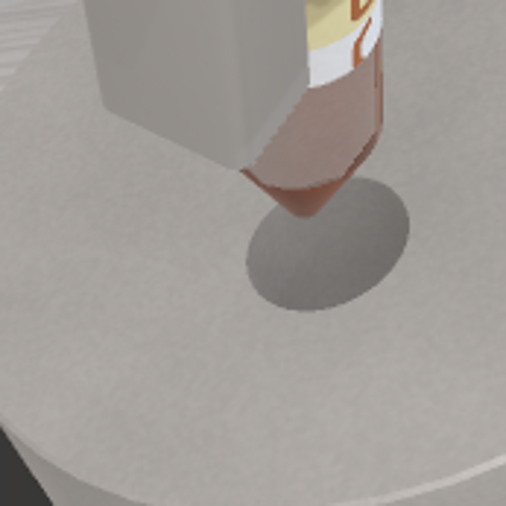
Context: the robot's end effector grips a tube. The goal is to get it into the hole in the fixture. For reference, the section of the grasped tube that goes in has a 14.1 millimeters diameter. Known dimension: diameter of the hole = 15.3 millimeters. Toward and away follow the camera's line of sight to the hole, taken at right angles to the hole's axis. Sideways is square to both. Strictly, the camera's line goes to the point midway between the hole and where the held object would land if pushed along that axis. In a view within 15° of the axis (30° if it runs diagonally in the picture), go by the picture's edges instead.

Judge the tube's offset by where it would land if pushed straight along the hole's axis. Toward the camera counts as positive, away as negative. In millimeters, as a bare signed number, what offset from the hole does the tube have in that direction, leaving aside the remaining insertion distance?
-0.8
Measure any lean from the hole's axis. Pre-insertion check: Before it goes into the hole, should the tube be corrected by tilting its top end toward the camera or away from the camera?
Its top end should be tilted 15° away from the camera.
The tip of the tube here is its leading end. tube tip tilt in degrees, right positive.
-11
